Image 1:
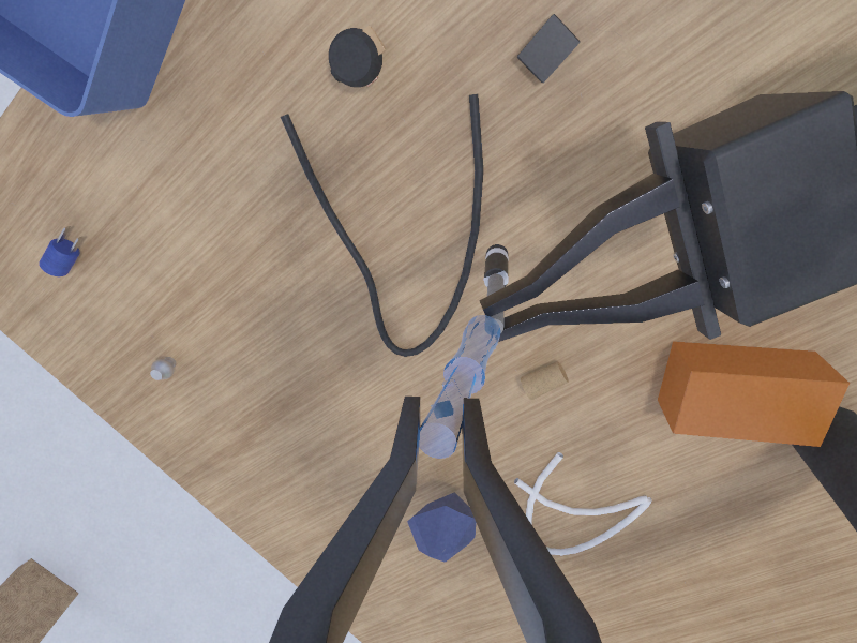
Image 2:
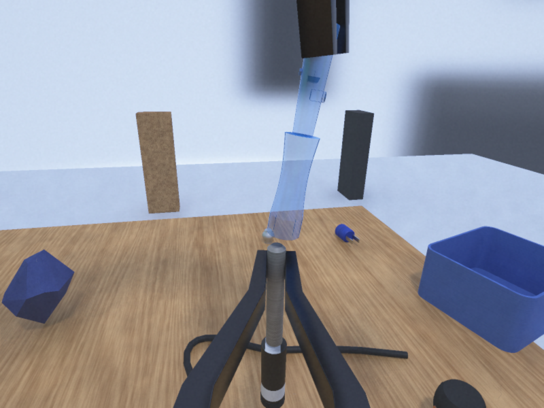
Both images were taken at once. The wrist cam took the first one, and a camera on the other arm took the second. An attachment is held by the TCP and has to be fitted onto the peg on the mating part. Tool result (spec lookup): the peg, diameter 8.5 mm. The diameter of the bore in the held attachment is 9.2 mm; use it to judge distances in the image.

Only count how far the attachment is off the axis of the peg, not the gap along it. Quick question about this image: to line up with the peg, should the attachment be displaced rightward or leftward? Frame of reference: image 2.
It should be displaced leftward.
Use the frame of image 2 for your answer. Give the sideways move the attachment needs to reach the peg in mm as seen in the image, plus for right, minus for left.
-3 mm
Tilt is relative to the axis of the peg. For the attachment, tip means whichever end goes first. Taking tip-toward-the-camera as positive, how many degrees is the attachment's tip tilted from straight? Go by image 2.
4 degrees
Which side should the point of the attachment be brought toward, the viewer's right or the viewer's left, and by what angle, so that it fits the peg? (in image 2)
The viewer's right, 9°
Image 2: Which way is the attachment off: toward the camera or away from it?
Away from the camera, 4 mm.
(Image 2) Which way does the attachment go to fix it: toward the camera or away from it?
Toward the camera, 4 mm.
